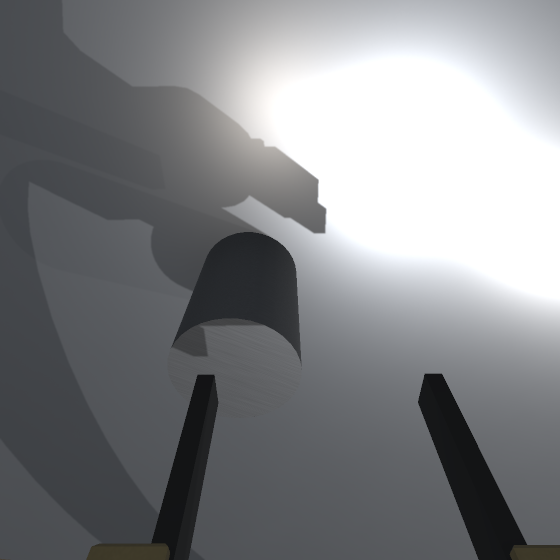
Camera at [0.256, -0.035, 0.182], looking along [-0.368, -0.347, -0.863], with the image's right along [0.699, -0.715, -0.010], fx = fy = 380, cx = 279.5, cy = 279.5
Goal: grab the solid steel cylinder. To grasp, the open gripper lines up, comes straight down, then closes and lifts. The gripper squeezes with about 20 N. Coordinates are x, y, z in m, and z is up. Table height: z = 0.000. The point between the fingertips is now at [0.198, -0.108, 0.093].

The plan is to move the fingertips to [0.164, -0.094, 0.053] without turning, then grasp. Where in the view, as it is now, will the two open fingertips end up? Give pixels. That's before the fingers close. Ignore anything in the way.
[155, 342] and [306, 341]

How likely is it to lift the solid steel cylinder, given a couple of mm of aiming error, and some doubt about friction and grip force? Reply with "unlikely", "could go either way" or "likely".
likely

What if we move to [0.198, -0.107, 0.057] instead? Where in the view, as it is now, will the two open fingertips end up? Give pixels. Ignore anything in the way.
[229, 320] and [392, 319]

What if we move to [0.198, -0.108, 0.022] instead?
[239, 277] and [375, 276]
